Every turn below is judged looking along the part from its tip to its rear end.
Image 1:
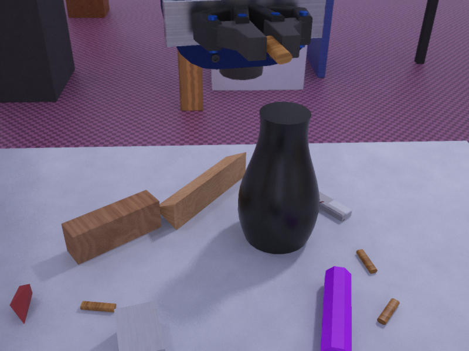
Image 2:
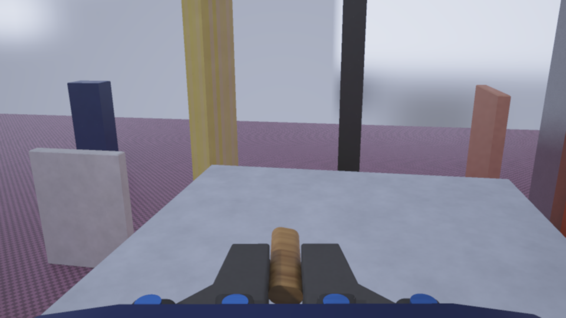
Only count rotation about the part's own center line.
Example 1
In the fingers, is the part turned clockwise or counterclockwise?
Counterclockwise
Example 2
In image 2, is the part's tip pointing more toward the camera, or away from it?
Away
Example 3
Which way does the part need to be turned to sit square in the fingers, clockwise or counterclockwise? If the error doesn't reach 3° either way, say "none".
Clockwise
